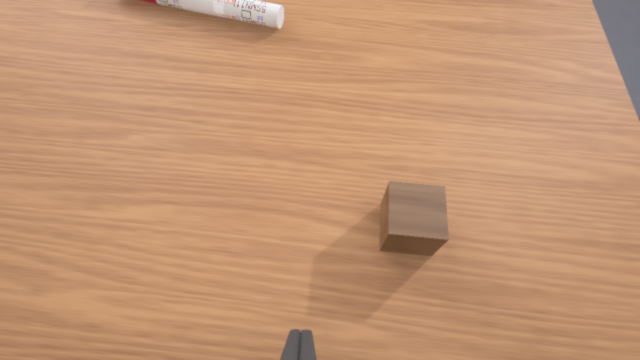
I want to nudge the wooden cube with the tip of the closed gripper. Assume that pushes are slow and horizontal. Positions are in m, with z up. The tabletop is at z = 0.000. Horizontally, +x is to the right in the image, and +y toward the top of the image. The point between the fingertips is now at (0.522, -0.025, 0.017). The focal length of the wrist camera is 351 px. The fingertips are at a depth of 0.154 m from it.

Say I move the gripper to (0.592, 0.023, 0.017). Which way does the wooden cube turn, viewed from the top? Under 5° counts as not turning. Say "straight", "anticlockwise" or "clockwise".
anticlockwise

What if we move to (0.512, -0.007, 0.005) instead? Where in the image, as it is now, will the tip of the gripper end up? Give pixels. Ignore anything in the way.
(282, 295)

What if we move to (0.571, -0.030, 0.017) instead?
(413, 345)

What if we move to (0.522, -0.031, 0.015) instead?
(300, 350)

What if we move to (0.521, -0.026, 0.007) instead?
(299, 338)
